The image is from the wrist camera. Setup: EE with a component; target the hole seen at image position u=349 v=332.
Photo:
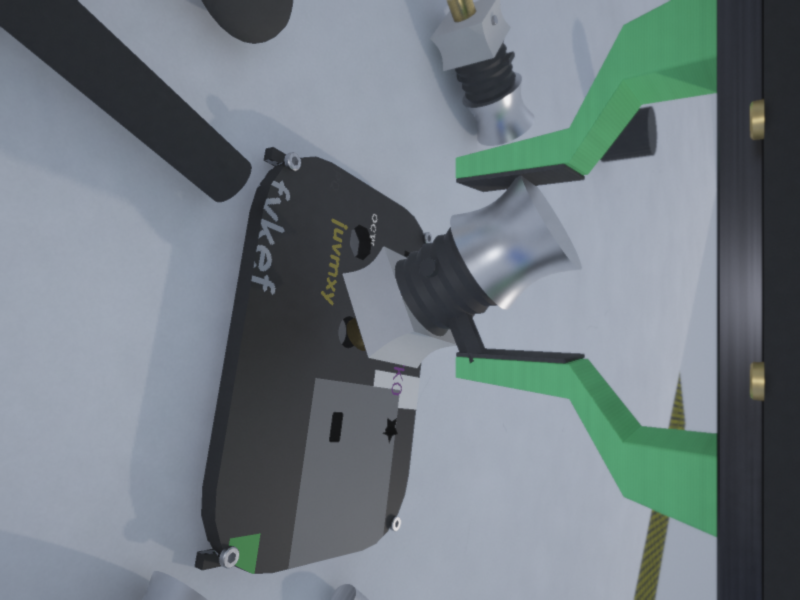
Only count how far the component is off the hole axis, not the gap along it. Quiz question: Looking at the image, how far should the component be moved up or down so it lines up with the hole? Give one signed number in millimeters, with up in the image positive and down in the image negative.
+1 mm

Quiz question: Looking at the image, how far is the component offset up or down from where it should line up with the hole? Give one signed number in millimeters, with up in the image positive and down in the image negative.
-1 mm

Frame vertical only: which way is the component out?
Toward the bottom

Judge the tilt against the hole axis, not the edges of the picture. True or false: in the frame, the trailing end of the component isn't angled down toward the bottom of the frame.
True

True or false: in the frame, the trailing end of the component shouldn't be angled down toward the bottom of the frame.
False

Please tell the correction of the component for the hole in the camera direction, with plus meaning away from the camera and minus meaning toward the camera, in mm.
+9 mm

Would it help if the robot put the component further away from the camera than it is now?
Yes

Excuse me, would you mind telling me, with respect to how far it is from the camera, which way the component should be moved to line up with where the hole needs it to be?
Farther from the camera

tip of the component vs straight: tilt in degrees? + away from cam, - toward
-5°

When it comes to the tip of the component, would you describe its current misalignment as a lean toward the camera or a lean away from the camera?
Toward

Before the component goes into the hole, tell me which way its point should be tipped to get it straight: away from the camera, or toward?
Away
